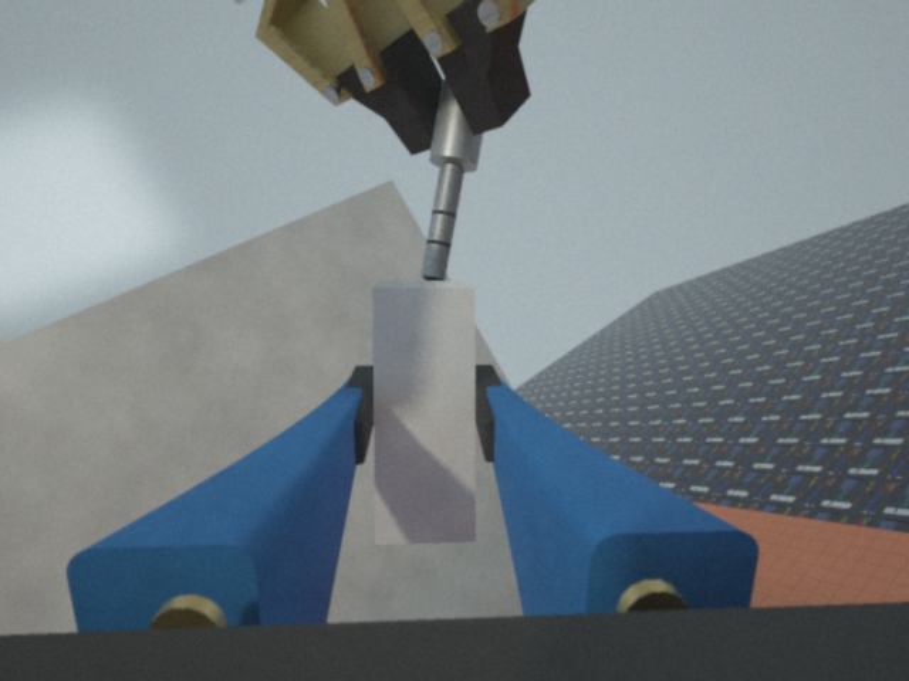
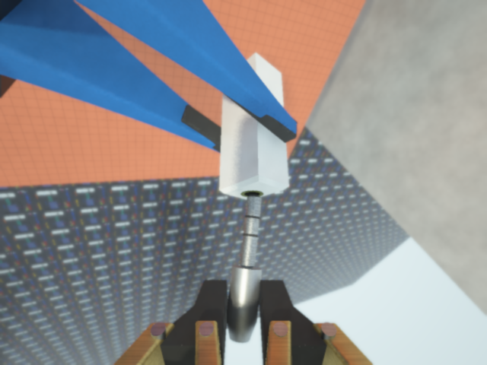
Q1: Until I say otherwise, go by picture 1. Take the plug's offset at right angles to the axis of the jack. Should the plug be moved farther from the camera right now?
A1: No
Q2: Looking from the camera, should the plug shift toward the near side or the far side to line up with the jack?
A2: Near side
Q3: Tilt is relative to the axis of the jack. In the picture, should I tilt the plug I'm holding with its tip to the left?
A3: No
